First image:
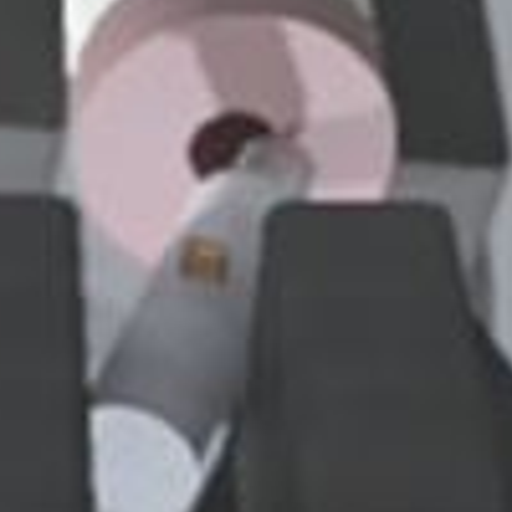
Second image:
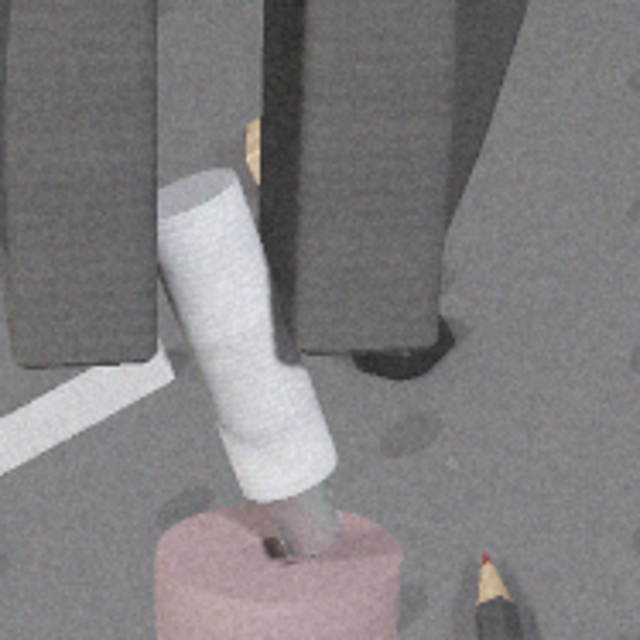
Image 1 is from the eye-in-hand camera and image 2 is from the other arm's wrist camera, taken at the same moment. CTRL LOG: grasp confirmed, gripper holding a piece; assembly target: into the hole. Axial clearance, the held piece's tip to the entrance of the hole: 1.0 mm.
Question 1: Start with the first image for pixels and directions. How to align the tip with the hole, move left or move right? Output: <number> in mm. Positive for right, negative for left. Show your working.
Tip at (280, 169), hole at (234, 151)
Gap along the axis ≈ 1.0 mm
Pushed straight in, it lands at (279, 160)
Its miss has a component of 42.5 px right
Scale that way ≈ 16.9 px/mm
Offset = 42.5 / 16.9 = 2.5 mm
Answer: -2.5
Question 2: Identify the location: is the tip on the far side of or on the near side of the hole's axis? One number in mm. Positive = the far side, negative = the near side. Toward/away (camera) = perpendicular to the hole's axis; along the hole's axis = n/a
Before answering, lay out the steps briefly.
The first image: tip at (280, 169), hole at (234, 151)
The second image: tip at (314, 539), hole at (278, 550)
Let g be the gap along the axis, d the offset away from the first image's camera, and s the offset to the right in the first image
s ≈ 2.5 mm
In the first image it looks 1.4 mm out along the axis: 0.57 g + 0.82 d - 0.01 s = 1.4
In the second image it looks 0.9 mm out along the axis: 0.91 g - 0.38 d + 0.15 s = 0.9
Solving: g = 1.0 mm, d = 1.0 mm
Answer: 1.0
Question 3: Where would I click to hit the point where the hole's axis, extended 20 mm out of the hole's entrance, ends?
(261, 360)
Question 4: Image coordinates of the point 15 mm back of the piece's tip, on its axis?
(206, 315)
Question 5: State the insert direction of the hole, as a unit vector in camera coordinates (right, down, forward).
[-0.01, -0.62, 0.78]
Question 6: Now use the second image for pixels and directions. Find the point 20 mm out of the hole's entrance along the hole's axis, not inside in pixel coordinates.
(285, 294)
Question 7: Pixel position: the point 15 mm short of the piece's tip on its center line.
(250, 367)
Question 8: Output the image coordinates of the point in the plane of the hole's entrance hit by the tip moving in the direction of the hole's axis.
(314, 551)
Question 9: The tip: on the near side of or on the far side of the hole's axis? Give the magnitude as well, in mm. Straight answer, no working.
0.1 mm to the near side
